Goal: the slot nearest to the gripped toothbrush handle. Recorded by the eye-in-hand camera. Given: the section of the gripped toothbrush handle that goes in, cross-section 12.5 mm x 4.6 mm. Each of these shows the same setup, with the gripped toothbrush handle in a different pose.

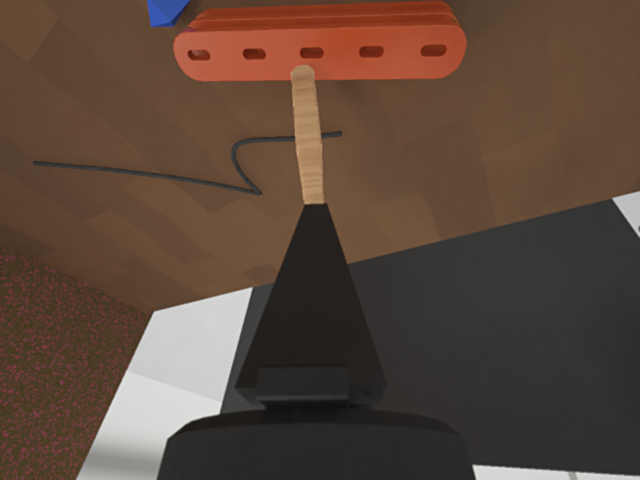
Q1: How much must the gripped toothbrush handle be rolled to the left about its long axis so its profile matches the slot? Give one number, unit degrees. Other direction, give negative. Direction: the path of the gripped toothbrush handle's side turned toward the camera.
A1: -1
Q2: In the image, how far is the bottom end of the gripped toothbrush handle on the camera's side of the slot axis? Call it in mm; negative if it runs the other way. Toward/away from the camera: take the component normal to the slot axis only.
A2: -4.9
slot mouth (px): (311, 53)
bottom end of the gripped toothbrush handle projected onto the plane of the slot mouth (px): (304, 59)
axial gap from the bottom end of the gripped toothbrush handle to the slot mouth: 10.2 mm

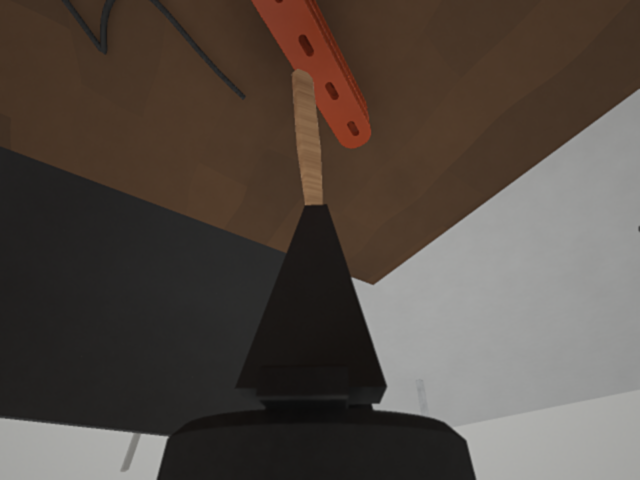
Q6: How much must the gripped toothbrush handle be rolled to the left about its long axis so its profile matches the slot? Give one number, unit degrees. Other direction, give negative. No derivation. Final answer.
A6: -31
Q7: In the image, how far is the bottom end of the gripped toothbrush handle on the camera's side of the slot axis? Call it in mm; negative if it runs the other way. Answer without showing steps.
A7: -1.6
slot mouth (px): (306, 45)
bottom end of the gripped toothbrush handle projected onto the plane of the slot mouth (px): (305, 48)
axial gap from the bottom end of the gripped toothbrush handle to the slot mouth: 39.1 mm

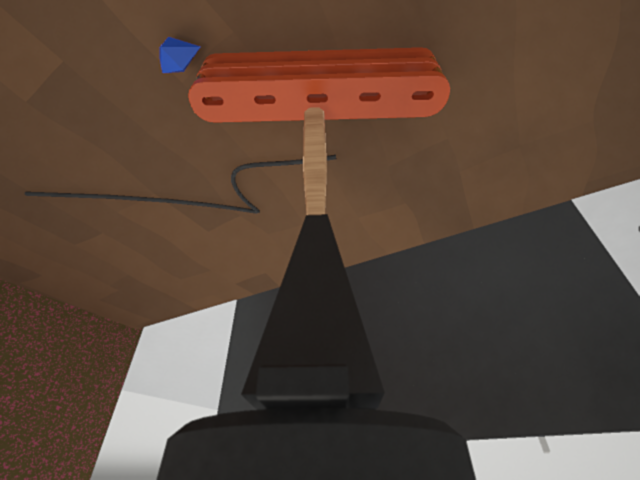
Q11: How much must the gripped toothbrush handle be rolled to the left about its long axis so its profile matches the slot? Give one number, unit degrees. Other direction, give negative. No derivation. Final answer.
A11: -2
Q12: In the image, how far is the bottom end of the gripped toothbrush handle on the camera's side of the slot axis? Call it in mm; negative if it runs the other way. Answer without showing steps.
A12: -3.1
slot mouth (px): (317, 98)
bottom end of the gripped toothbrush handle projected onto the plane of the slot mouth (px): (314, 103)
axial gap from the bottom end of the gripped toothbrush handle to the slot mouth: 7.6 mm
